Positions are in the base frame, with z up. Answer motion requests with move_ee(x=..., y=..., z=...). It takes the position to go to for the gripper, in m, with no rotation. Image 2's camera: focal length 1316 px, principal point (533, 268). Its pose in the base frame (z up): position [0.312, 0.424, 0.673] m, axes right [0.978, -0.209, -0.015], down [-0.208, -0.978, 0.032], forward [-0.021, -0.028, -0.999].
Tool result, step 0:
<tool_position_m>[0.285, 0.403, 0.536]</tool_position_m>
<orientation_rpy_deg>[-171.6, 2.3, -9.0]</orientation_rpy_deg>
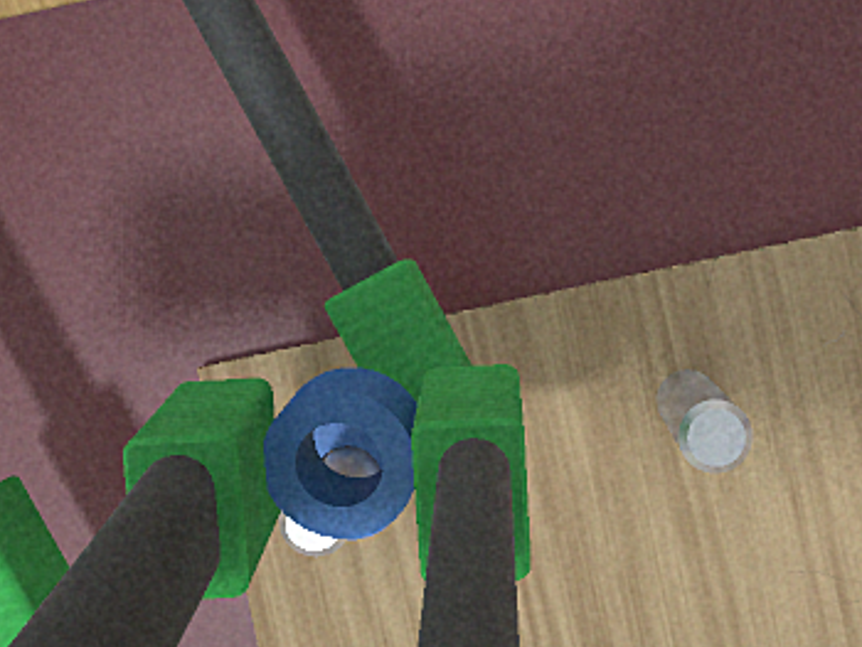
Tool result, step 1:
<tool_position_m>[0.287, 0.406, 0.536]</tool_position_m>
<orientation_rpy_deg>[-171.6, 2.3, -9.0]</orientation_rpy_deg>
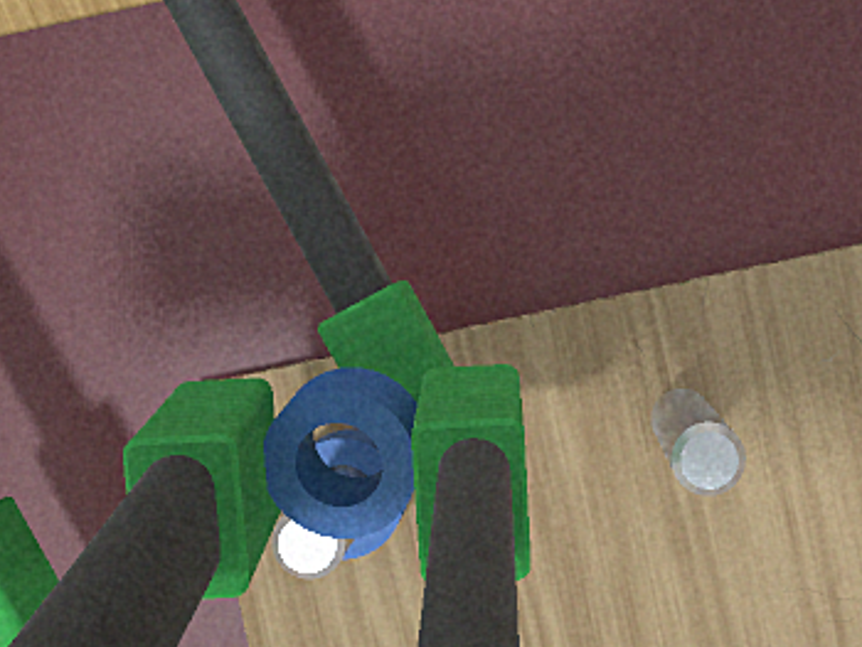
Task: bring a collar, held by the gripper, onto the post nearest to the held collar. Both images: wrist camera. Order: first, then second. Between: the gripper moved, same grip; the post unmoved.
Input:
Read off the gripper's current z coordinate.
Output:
0.536 m

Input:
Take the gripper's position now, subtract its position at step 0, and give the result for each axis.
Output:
[0.002, 0.003, 0.000]

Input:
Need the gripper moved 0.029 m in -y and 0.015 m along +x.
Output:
move_ee(x=0.302, y=0.377, z=0.536)
